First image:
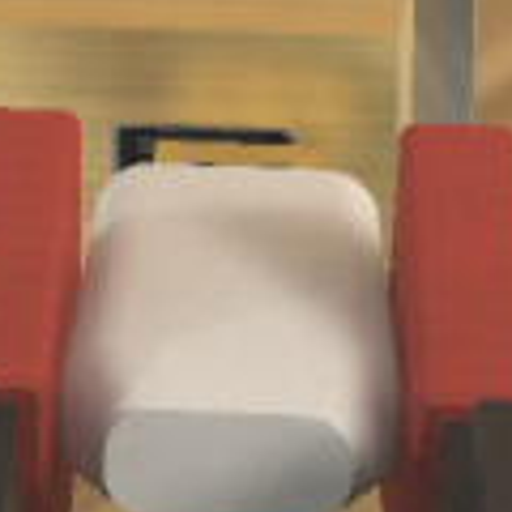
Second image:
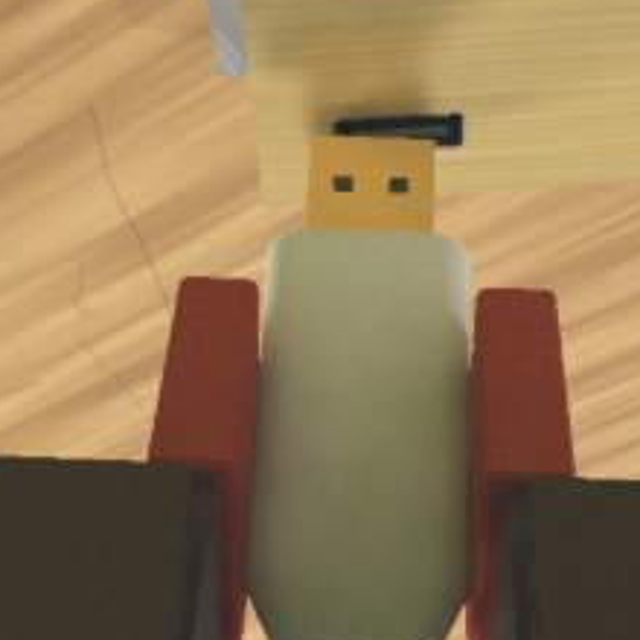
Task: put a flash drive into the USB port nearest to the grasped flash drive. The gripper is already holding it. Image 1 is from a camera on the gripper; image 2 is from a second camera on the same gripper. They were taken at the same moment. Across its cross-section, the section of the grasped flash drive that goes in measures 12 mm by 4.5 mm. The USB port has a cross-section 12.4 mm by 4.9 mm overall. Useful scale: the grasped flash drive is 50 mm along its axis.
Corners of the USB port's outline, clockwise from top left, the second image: (335, 121), (463, 112), (462, 145), (337, 153)
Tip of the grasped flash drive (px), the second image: (372, 148)
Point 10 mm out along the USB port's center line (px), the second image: (408, 213)
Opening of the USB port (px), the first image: (202, 162)
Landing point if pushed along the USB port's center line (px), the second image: (371, 135)
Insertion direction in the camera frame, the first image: [0.12, -0.28, 0.95]
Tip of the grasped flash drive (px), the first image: (238, 173)
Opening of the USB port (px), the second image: (399, 133)
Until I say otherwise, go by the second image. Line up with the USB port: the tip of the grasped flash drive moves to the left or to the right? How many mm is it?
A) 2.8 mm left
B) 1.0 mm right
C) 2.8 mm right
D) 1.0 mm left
C
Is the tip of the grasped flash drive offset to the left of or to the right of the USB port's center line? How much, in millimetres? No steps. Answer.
Left, 2.8 mm
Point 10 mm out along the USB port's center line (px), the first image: (184, 217)
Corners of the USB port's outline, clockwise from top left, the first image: (116, 127), (288, 133), (288, 197), (117, 190)
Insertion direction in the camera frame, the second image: [-0.06, -0.76, 0.64]
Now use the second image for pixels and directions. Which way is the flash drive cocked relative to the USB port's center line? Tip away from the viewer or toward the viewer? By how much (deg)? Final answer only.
Toward, 5°
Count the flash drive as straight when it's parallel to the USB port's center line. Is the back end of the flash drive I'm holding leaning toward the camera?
No.
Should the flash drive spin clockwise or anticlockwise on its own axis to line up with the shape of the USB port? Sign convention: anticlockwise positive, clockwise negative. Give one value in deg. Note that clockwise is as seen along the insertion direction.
+2
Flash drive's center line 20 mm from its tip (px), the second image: (366, 328)
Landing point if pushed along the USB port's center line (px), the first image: (241, 164)
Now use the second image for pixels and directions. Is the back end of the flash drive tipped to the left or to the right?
left
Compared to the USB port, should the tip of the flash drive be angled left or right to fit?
Left.
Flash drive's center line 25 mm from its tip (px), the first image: (234, 295)
